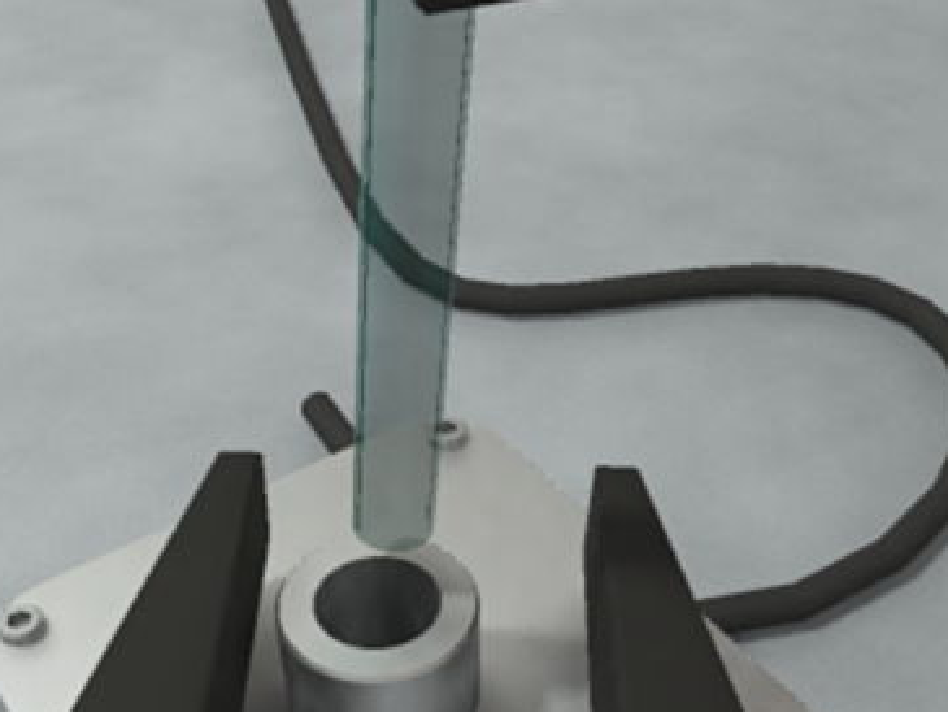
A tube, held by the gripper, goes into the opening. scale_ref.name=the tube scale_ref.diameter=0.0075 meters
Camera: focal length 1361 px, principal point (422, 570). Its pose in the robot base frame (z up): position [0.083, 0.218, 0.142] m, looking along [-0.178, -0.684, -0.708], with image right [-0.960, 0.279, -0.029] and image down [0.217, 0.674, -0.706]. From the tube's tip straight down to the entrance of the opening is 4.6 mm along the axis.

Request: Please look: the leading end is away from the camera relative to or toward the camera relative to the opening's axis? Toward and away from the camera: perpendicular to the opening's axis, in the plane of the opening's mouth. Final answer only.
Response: Away
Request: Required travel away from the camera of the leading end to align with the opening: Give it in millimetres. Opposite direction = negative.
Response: -5
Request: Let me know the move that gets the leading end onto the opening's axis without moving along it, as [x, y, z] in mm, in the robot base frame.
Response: [3.0, 4.7, 0.0]
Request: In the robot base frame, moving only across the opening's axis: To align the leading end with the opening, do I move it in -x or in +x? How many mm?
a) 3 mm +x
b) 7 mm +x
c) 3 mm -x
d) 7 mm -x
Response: a
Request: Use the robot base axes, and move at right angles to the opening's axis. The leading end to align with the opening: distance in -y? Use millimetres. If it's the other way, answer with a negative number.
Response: -5
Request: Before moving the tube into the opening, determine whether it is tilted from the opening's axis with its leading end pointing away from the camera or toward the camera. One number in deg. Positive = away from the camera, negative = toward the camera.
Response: -0.9
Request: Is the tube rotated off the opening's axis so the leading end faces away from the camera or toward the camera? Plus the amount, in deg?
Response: Toward, 0.9°
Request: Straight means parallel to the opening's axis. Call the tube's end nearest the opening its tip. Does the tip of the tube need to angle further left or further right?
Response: Further right
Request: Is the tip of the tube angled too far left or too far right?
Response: Too far left
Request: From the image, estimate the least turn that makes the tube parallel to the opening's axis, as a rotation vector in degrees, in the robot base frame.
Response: [0, 5, 0]
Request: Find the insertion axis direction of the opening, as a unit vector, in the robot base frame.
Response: [0.00, 0.00, -1.00]
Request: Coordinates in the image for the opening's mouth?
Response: (377, 601)
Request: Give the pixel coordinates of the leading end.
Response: (393, 524)
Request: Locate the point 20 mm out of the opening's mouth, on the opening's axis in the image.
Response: (364, 430)
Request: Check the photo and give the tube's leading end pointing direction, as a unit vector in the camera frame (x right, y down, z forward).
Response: [-0.05, 0.72, 0.69]
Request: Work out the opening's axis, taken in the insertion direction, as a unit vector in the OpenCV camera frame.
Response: [0.03, 0.71, 0.71]
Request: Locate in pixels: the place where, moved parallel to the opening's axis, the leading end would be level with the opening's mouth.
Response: (395, 560)
